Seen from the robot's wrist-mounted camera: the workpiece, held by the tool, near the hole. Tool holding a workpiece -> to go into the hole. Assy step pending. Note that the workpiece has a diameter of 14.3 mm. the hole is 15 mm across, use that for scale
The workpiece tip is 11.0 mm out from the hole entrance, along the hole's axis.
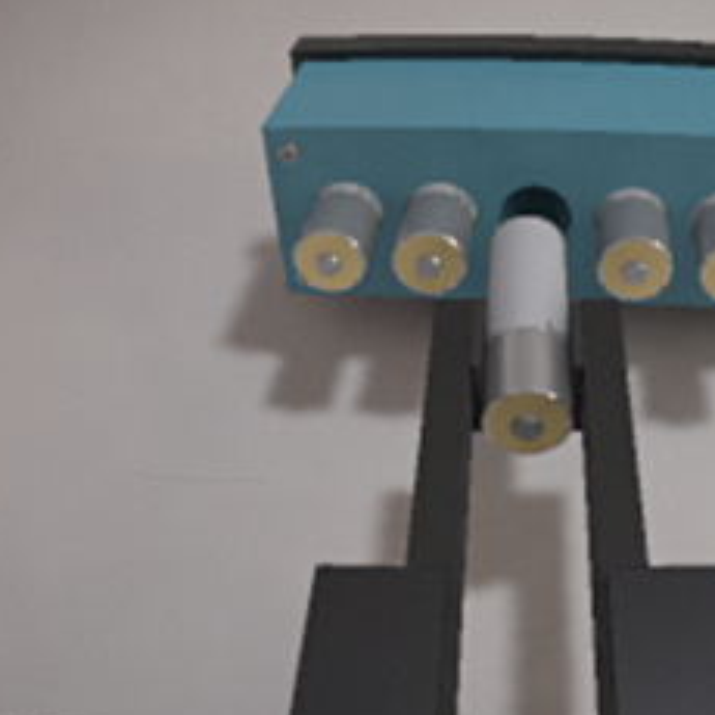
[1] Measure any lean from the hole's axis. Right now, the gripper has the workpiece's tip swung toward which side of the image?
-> Left

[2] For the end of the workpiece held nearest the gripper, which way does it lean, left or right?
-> right

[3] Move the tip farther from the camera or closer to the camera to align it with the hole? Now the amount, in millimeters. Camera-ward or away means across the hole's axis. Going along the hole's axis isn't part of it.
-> Closer, 0.3 mm

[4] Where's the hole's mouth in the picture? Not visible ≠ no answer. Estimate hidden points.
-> [535, 217]

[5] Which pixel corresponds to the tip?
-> [527, 247]

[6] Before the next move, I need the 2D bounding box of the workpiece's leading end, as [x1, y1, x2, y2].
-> [490, 216, 563, 276]

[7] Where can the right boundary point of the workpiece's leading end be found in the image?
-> [563, 249]

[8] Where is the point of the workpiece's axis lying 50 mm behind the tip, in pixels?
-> [527, 425]

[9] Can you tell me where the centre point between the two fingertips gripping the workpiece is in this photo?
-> [527, 332]

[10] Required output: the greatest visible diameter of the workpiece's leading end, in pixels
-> 73 px

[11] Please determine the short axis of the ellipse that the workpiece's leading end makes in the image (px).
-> 61 px

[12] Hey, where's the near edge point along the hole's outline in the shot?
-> [538, 185]

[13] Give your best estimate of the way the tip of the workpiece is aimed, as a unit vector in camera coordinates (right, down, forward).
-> [0.00, -0.63, 0.78]

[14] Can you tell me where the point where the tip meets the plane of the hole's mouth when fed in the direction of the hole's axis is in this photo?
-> [529, 218]
